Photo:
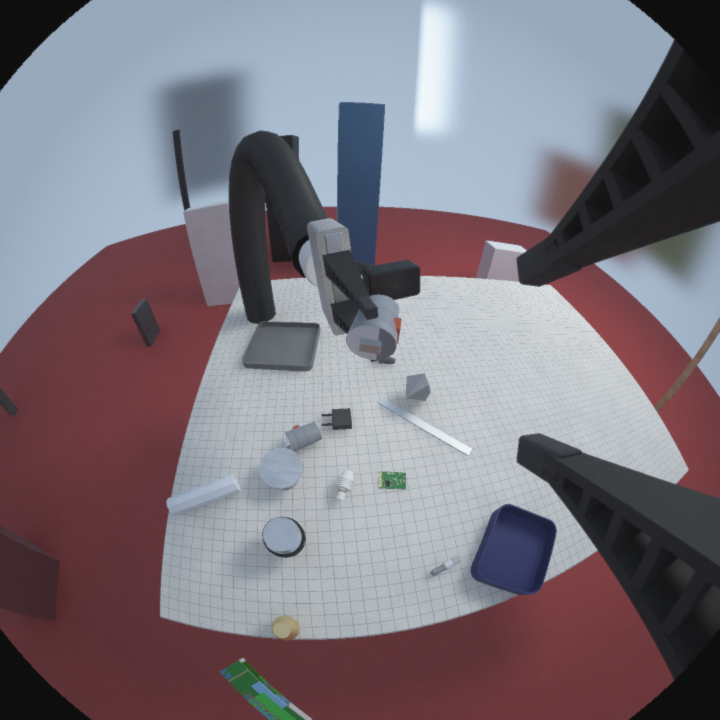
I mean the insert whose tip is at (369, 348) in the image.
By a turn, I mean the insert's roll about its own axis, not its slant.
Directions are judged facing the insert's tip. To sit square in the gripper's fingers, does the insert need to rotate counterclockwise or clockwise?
Counterclockwise
